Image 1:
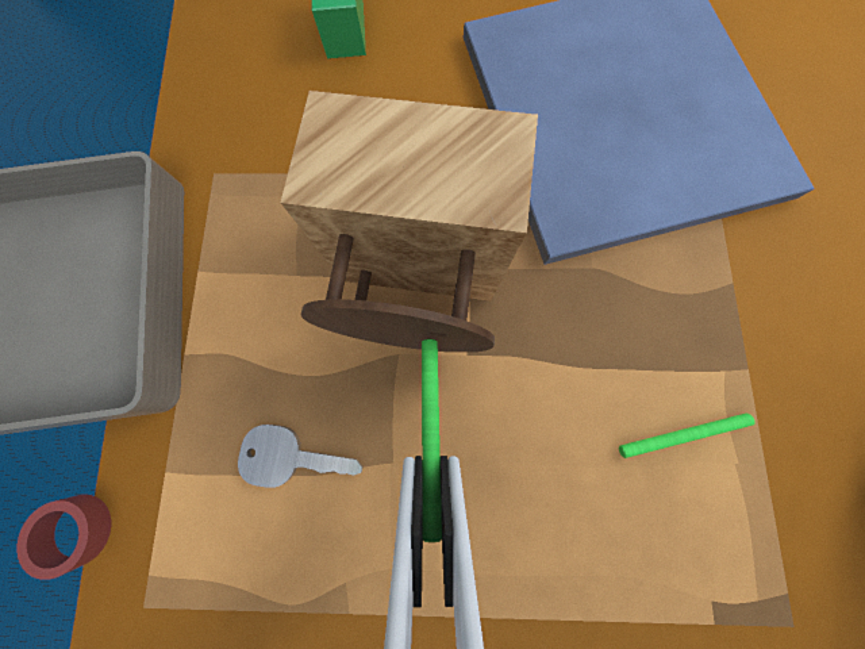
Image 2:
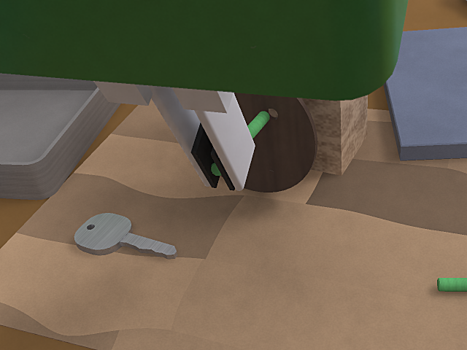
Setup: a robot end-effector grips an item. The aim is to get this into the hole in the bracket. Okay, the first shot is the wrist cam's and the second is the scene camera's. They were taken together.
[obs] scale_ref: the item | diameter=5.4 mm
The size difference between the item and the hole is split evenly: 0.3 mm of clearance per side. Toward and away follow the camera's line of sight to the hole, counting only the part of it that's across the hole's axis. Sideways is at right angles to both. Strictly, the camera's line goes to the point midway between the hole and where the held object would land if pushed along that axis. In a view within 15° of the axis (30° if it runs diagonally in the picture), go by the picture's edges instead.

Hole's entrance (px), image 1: [438, 334]
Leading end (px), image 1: [429, 341]
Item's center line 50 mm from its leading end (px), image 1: [431, 507]
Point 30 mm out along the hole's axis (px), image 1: [425, 425]
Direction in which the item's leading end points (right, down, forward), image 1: [-0.01, -0.92, 0.40]
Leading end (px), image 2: [264, 116]
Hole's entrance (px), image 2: [271, 114]
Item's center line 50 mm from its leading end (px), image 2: [224, 160]
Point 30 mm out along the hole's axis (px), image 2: [240, 149]
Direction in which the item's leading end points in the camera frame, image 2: [0.34, -0.42, 0.84]
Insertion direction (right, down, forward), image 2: [0.47, -0.55, 0.69]
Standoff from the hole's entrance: 2.7 mm
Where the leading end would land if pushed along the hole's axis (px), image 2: [266, 113]
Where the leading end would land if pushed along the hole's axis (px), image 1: [430, 333]
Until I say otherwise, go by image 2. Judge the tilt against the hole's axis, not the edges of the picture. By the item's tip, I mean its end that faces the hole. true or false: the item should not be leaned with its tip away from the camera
true
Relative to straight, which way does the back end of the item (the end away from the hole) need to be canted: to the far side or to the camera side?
Far side
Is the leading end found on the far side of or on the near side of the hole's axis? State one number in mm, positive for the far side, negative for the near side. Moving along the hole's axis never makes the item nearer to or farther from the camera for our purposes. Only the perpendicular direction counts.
1.6
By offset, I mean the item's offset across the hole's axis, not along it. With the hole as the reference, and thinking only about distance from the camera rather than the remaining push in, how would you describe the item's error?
Further from the camera than the target
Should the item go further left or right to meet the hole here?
right
